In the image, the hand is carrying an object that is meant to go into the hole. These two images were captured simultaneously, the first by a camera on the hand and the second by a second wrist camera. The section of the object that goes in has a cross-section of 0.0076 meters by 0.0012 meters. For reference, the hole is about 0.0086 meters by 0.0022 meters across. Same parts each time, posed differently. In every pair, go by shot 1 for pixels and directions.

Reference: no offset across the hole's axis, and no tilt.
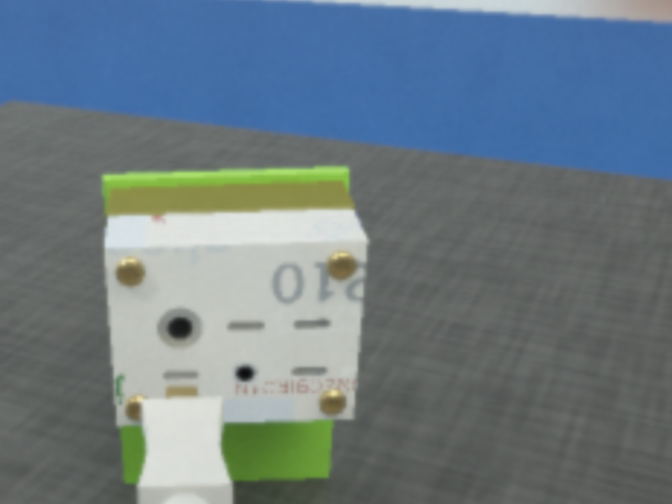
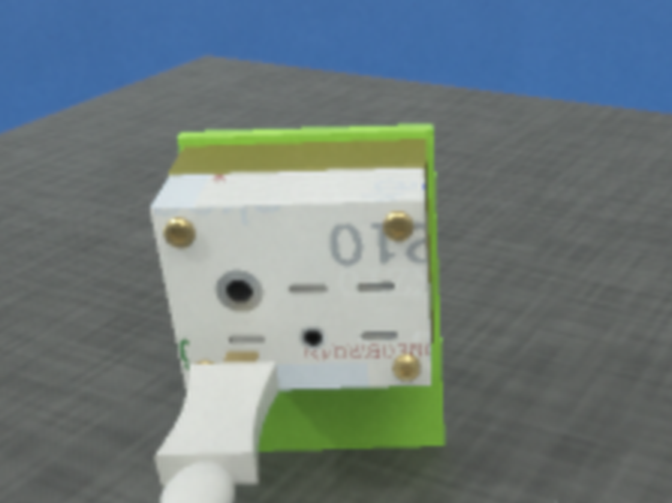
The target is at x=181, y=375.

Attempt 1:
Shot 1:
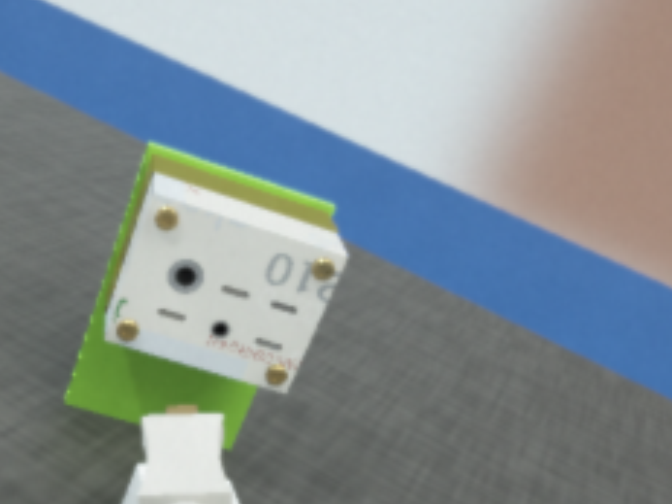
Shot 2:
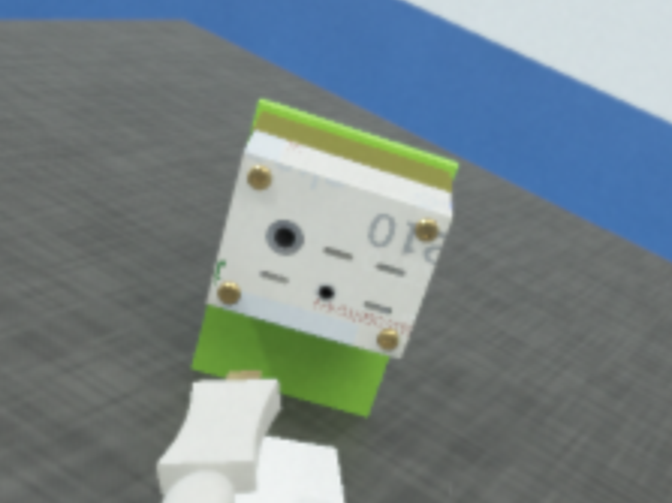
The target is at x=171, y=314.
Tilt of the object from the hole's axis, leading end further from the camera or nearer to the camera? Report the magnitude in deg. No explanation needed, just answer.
further, 2°
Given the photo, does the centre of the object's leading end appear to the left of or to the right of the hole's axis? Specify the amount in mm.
right, 1.4 mm
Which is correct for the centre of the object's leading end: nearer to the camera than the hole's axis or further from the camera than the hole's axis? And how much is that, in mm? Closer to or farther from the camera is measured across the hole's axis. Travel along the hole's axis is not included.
nearer, 3.4 mm
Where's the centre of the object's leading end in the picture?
x=181, y=407

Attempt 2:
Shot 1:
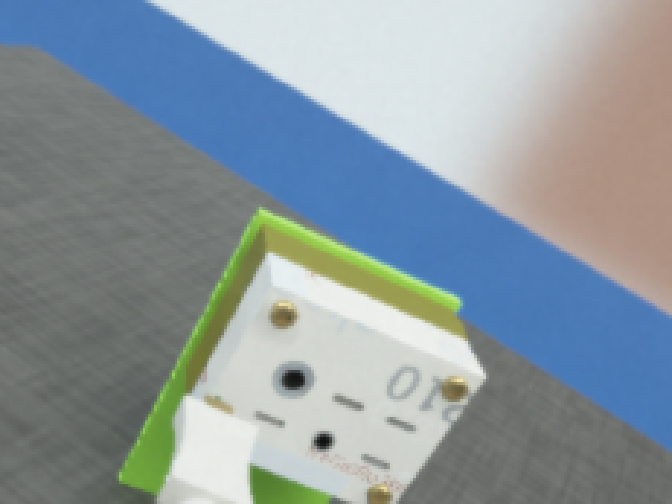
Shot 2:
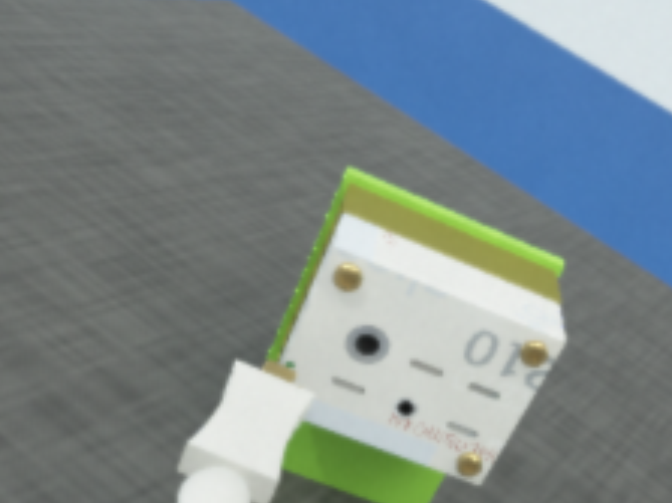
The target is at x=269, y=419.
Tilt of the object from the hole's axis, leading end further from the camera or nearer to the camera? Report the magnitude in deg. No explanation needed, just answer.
further, 3°
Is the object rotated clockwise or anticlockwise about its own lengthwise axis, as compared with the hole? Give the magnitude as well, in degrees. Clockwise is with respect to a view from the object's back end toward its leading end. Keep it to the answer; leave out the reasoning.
0°
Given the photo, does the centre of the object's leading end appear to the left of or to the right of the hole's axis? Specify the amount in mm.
left, 11.8 mm
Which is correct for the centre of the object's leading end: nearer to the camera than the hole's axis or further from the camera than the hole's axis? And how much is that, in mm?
nearer, 12.6 mm
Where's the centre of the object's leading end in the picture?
x=218, y=402

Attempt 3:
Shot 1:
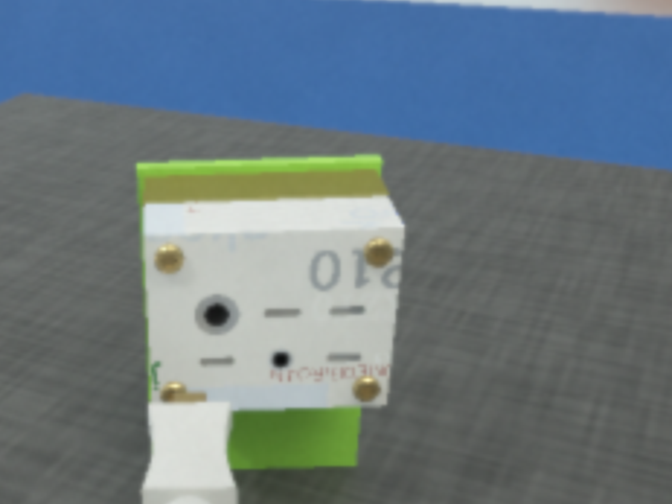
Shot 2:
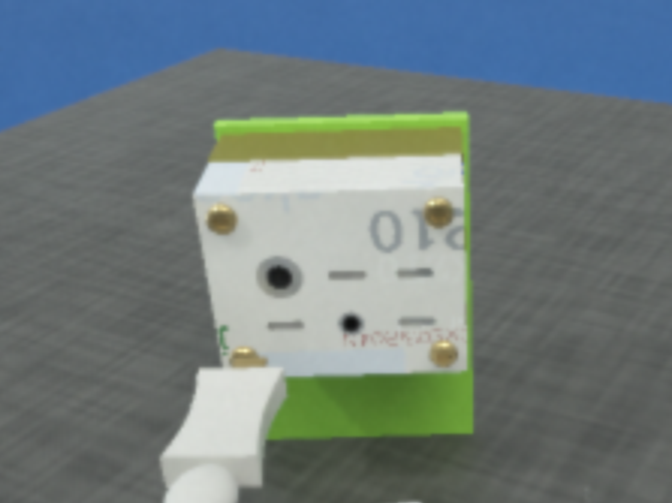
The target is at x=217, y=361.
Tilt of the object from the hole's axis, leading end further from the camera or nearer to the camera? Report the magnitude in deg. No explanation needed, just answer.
further, 2°
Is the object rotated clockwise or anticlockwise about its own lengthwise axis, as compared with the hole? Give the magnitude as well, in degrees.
0°
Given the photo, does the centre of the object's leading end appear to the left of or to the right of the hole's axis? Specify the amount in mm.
left, 7.0 mm
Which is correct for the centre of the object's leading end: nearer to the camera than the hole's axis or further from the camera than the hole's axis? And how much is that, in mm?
further, 2.6 mm
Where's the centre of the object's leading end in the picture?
x=189, y=393

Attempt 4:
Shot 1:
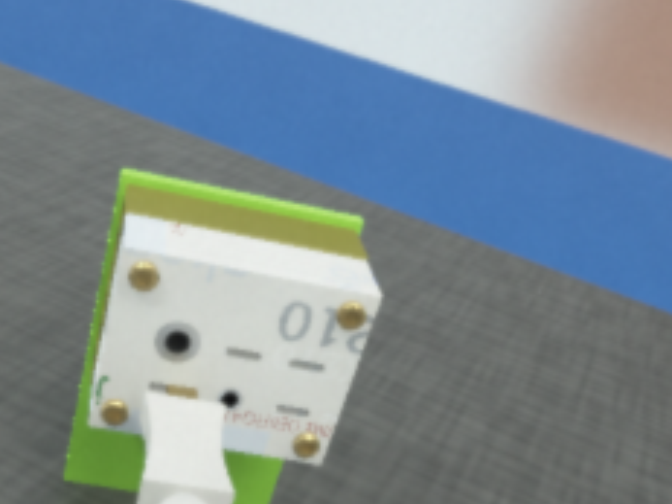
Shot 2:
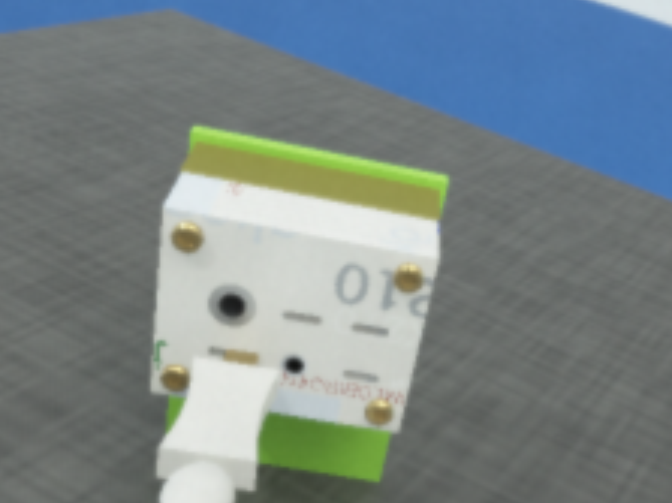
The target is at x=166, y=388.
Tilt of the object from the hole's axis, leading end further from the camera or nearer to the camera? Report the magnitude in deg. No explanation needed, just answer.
0°
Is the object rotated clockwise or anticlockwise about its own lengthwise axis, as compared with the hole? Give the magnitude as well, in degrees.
anticlockwise, 1°
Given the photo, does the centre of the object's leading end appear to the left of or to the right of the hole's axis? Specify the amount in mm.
right, 3.6 mm
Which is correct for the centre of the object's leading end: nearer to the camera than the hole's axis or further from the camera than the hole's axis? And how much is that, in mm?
nearer, 0.1 mm
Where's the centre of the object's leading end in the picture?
x=181, y=388
